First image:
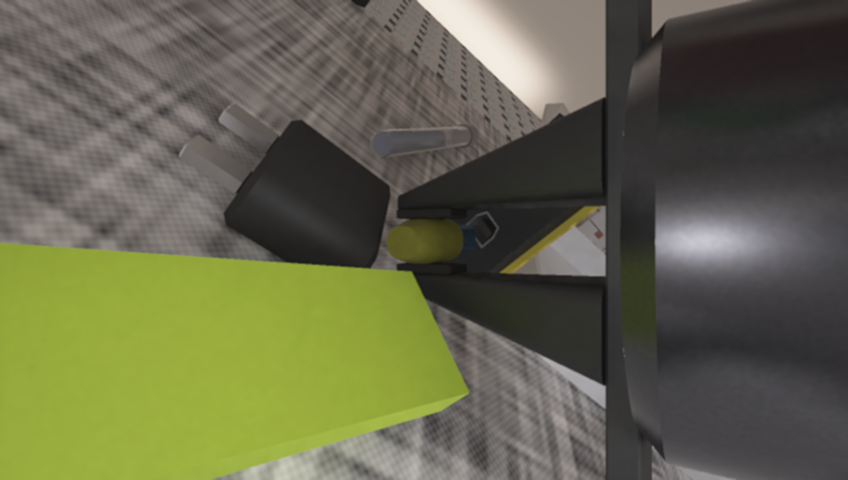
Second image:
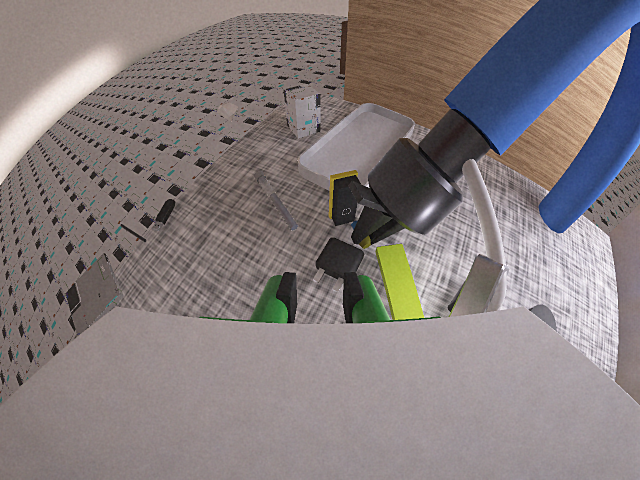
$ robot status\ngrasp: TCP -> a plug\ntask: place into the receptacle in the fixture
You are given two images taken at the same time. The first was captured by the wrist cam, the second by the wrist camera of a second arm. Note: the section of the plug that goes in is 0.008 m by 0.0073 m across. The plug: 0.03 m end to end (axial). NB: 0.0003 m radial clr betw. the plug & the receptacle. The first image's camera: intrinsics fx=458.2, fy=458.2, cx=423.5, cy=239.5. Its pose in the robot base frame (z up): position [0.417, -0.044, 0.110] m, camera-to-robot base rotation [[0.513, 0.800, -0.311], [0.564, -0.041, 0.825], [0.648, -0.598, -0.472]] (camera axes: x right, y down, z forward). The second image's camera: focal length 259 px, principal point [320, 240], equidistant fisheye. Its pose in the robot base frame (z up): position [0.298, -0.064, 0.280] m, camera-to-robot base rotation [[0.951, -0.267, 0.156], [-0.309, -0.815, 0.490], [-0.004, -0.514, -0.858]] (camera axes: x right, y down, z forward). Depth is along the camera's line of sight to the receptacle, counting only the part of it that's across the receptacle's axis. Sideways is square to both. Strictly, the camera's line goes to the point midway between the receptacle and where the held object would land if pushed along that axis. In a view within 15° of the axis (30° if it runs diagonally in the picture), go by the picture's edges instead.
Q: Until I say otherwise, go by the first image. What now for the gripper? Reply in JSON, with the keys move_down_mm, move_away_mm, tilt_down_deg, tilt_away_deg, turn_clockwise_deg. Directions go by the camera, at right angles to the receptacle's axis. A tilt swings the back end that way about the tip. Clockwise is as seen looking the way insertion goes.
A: {"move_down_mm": -2.7, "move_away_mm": 2.6, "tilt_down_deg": 0, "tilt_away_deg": 0, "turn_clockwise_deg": -37}
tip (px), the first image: [464, 238]
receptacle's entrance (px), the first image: [483, 228]
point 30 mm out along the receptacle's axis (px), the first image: [432, 230]
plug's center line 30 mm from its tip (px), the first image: [402, 242]
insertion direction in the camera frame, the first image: [0.56, -0.04, 0.82]
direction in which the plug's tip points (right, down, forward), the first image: [0.56, -0.04, 0.82]
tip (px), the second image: [355, 222]
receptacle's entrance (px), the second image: [346, 211]
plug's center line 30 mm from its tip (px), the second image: [366, 245]
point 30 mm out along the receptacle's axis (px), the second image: [356, 233]
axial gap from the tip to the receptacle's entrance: 17 mm
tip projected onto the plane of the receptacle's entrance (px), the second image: [349, 210]
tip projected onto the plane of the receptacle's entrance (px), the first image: [490, 236]
